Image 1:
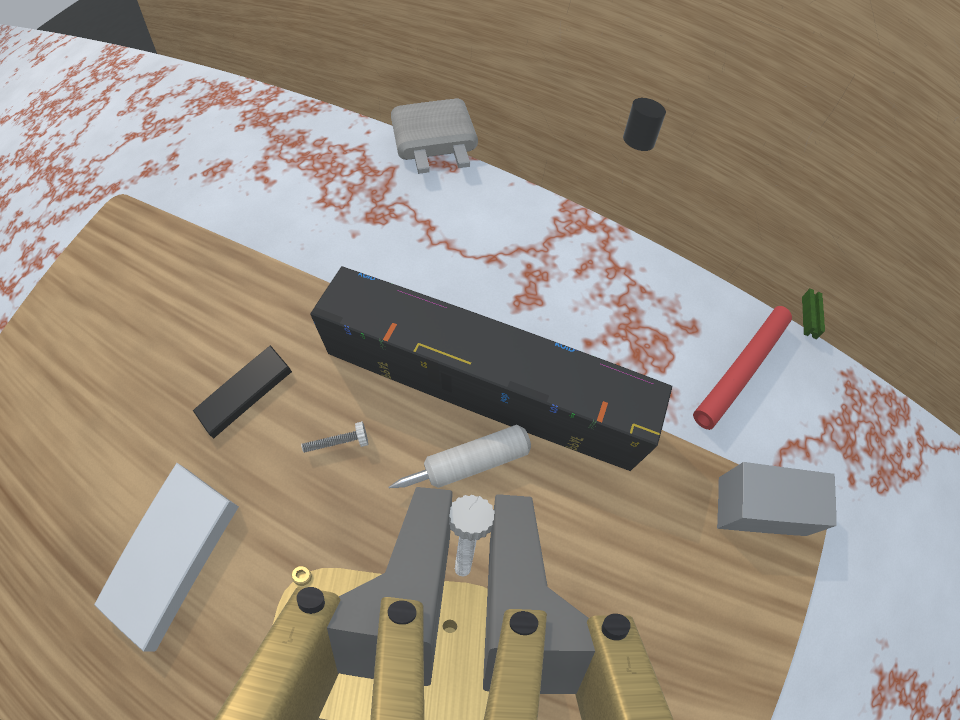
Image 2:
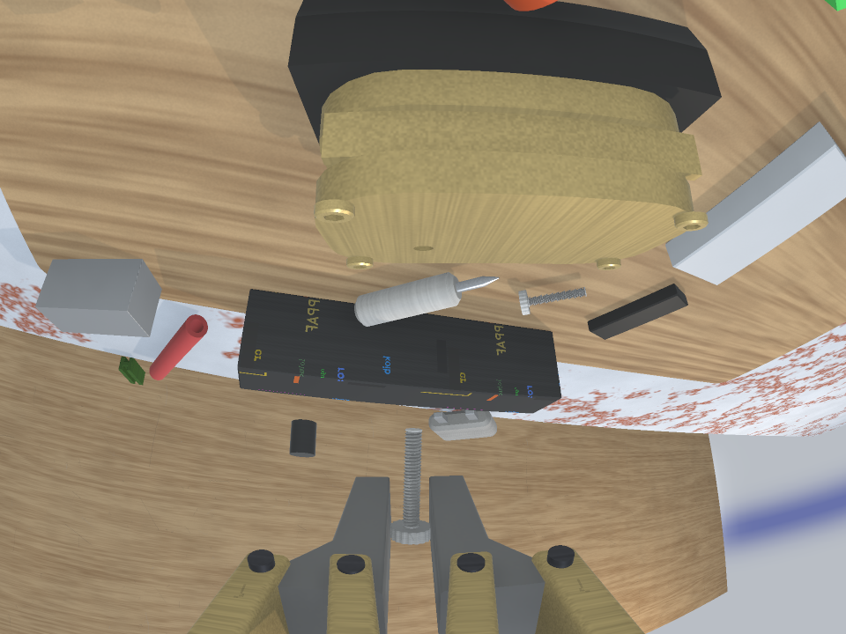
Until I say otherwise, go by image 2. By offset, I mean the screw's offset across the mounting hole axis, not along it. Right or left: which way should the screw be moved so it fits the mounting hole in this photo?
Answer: right
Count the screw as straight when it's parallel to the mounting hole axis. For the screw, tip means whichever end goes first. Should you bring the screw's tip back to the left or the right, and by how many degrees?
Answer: The left, 2.4°
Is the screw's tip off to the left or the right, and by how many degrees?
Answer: The right, 2.4°
